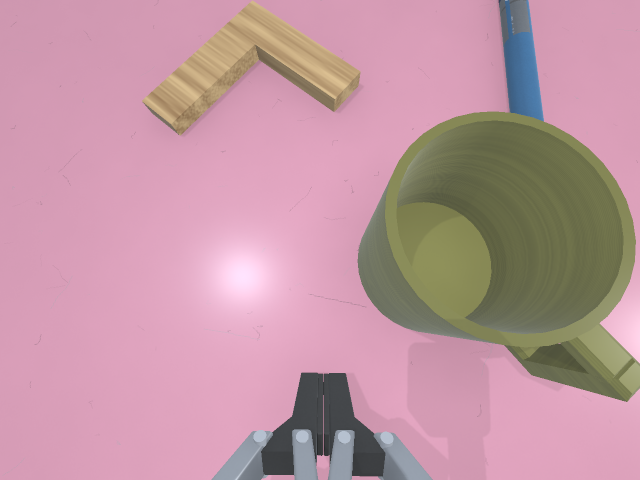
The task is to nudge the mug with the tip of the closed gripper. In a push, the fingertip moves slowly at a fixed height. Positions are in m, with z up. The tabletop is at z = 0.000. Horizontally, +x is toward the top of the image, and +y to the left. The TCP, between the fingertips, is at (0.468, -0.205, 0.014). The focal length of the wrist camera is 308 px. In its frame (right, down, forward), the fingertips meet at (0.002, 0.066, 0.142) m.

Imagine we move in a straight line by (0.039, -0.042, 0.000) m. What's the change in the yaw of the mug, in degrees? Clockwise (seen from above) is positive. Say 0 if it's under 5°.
0
